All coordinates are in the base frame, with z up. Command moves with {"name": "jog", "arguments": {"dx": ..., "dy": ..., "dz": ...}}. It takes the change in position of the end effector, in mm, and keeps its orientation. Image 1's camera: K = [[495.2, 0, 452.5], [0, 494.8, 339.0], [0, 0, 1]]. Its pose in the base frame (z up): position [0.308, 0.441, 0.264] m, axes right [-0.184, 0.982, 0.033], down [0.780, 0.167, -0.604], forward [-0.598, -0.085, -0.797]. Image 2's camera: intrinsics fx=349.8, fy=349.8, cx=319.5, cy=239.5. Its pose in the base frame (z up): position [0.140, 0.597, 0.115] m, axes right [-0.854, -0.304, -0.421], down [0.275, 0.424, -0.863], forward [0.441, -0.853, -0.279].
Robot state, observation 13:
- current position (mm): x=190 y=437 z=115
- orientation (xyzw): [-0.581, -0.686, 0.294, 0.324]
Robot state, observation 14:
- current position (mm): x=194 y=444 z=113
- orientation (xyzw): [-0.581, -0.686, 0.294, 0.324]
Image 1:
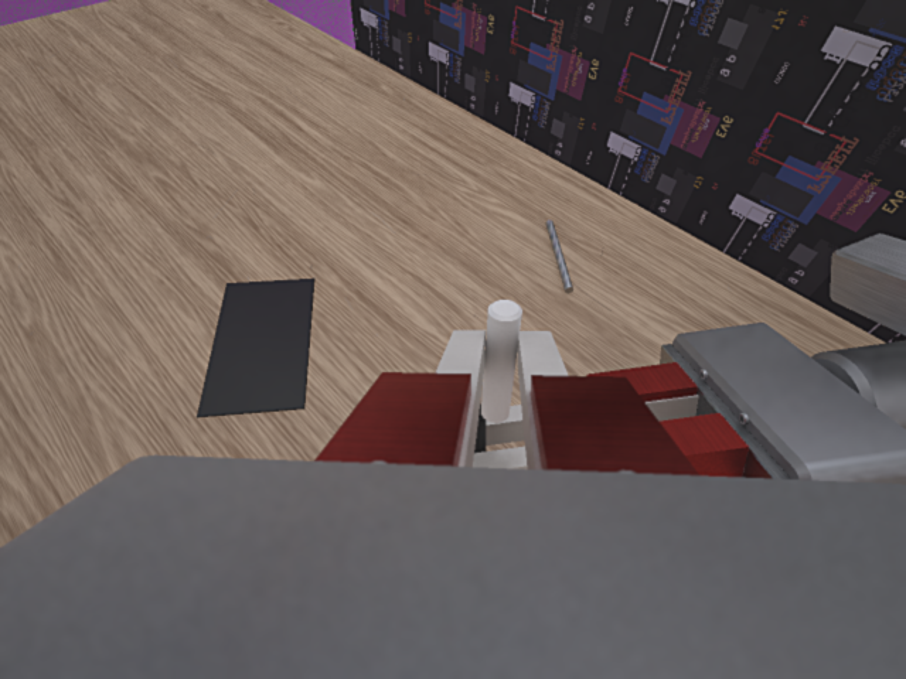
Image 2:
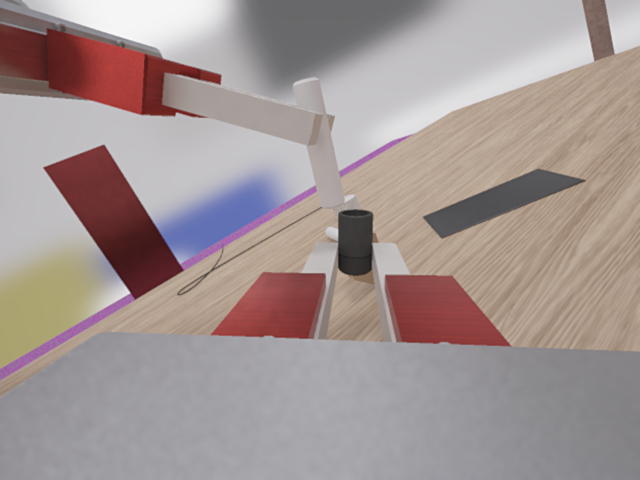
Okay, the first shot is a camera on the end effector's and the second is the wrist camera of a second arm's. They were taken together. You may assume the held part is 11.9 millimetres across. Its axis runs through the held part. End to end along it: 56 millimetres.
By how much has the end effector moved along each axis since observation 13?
x=4 y=7 z=-2
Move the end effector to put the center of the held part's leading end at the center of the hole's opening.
{"name": "jog", "arguments": {"dx": -4, "dy": -13, "dz": -10}}
